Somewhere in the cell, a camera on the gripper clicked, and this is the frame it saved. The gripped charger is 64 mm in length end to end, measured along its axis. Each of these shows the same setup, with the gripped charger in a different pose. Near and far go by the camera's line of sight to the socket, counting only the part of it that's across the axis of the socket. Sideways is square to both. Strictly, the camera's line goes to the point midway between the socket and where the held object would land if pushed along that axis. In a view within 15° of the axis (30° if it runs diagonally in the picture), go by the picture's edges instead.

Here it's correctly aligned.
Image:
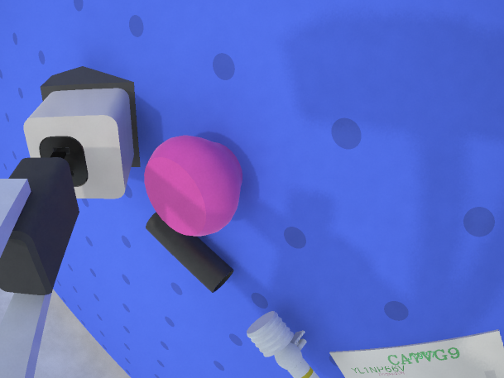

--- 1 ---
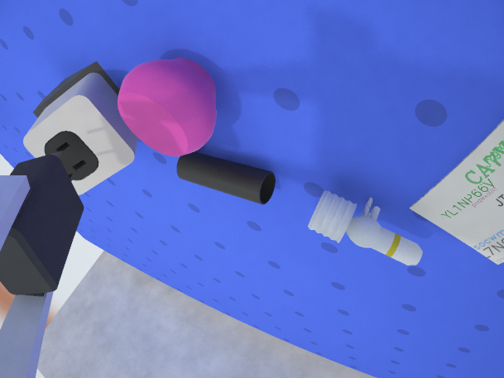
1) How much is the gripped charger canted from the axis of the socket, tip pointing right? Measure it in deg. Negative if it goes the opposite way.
2
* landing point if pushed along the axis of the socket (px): [70, 147]
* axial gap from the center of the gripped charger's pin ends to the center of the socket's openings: 15.5 mm

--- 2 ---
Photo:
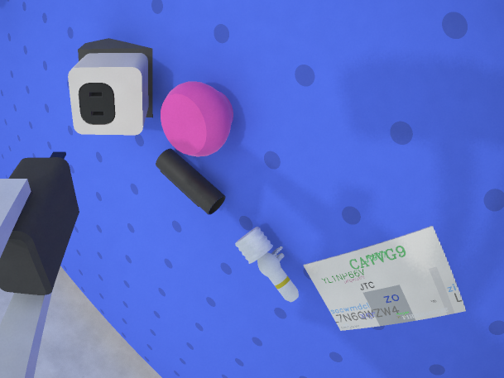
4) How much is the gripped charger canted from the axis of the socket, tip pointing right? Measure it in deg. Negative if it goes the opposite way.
0
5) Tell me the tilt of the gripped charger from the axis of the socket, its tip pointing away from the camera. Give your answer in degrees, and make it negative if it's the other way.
0
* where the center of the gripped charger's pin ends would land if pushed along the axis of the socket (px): [93, 109]
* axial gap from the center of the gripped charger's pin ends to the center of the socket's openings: 63.9 mm

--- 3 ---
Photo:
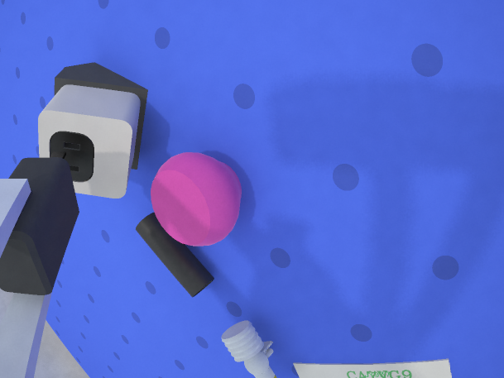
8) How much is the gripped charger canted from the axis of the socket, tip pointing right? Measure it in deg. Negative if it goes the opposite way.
1
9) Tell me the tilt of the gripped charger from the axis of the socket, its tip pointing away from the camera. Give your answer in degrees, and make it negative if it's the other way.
0
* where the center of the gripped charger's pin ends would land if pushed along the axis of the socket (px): [66, 156]
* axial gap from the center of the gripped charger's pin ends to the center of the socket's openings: 7.0 mm

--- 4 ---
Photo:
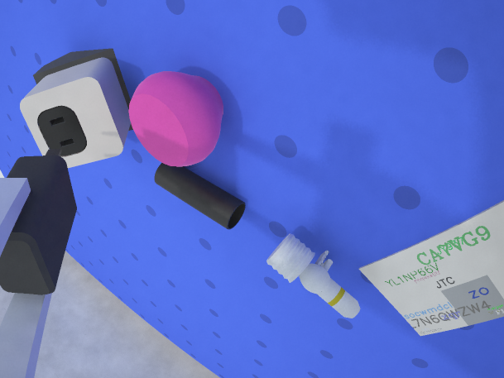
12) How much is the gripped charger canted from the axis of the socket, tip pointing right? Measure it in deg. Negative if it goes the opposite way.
-2
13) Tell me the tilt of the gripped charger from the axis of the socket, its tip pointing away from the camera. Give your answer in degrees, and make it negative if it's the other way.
0
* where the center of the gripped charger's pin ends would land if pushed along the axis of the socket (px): [69, 139]
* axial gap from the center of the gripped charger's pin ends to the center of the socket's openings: 21.1 mm

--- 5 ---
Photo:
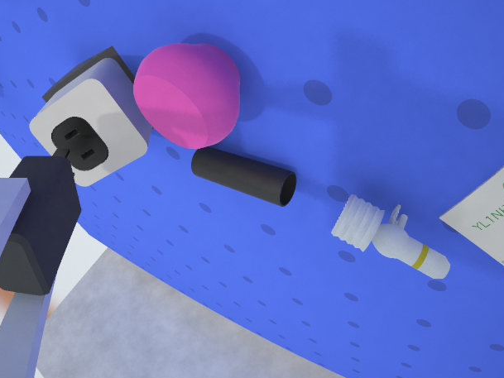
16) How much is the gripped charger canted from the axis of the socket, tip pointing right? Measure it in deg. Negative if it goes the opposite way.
1
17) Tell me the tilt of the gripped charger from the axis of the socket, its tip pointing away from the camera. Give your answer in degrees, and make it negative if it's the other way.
-2
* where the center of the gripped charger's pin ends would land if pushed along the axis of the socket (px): [71, 151]
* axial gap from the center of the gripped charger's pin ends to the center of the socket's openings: 9.6 mm

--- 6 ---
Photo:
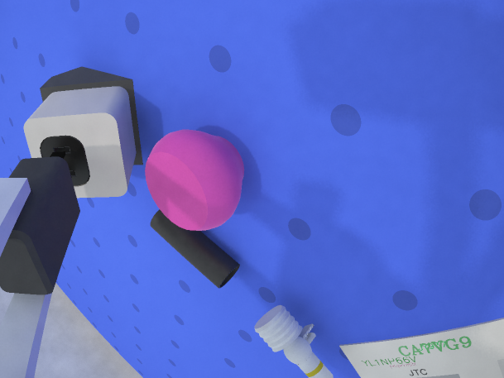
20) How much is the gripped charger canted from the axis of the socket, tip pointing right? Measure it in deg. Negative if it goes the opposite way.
0
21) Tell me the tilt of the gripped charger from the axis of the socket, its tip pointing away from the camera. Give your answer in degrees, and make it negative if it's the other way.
0
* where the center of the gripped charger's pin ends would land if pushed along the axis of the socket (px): [63, 162]
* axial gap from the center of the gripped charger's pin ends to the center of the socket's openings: 2.1 mm
